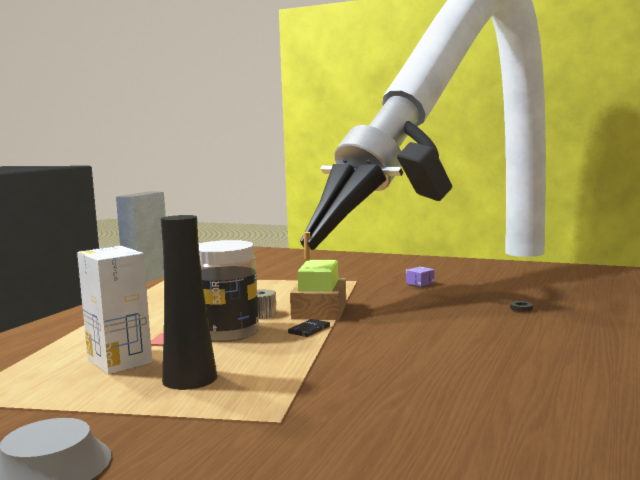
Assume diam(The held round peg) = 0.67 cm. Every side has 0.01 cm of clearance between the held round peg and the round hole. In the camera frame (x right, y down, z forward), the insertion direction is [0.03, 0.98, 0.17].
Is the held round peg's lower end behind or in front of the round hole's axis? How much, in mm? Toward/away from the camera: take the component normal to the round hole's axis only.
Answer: Can't tell exactly from this view: probably between 15.0 mm in front and 5.0 mm behind. I'd look again from closer, or from another side.

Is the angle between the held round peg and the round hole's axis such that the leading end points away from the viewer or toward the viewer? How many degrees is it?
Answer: Hard to tell from this view: probably between 26° toward and 11° away. A closer look or another angle would help.

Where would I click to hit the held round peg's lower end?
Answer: [307, 261]

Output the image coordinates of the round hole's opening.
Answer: [308, 267]

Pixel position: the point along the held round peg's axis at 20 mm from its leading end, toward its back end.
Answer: [307, 242]

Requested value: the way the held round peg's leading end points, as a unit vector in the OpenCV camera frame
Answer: [0.03, 0.98, 0.17]

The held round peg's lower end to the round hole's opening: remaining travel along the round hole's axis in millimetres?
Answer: 7.3 mm

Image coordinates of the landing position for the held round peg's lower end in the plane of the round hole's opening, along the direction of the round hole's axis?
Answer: [308, 267]

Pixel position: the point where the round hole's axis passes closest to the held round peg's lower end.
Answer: [307, 261]

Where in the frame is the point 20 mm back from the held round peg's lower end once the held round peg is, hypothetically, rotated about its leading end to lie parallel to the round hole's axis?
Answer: [307, 242]
